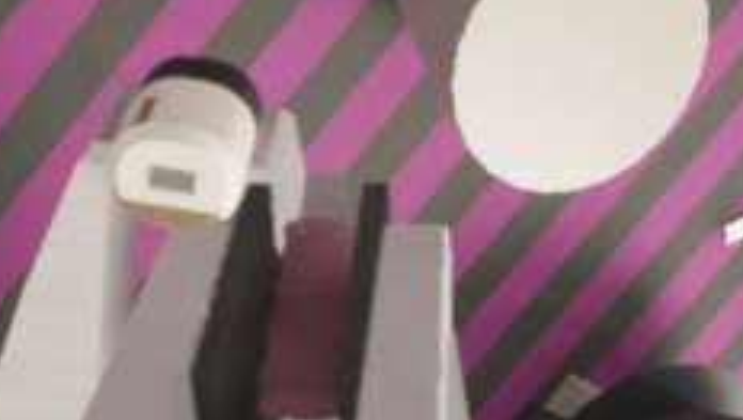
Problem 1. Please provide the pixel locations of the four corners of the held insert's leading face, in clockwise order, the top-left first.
(305, 169), (349, 173), (347, 193), (304, 189)

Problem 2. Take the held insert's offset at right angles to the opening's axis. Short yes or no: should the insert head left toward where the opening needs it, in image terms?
Yes

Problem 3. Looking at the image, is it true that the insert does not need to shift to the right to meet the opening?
Yes

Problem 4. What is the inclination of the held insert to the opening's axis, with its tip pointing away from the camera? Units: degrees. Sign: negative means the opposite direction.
8

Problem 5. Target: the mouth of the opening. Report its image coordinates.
(170, 179)

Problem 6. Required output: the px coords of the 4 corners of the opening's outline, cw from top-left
(146, 163), (196, 172), (194, 195), (144, 187)

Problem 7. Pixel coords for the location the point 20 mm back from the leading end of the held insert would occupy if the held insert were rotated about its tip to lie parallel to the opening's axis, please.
(302, 304)

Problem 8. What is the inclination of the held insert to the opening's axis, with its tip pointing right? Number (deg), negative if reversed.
-1

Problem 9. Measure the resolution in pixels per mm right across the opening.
11.0

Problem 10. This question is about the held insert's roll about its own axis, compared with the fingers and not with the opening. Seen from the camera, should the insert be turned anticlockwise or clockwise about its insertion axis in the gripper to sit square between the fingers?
Anticlockwise

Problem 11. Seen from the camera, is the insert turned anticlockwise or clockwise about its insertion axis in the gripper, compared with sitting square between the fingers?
Clockwise

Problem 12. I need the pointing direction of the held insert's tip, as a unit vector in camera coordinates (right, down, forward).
[-0.06, -0.42, 0.91]

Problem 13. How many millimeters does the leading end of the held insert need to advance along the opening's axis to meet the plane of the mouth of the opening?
0.8 mm

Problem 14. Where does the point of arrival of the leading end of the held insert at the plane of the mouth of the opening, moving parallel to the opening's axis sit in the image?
(327, 177)

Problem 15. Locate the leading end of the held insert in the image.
(326, 181)

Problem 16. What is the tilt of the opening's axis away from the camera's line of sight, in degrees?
32

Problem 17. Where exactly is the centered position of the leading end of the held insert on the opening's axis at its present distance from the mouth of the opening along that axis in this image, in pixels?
(169, 183)

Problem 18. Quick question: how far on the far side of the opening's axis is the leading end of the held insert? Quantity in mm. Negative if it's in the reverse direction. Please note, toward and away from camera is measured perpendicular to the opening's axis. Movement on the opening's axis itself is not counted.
-5.1

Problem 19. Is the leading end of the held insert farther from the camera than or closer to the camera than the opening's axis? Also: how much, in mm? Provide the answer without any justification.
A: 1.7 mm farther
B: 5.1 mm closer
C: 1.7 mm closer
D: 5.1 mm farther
B

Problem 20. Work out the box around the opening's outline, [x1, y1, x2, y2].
[144, 163, 196, 195]

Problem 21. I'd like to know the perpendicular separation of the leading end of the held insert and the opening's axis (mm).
14.6

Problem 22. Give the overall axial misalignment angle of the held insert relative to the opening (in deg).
8
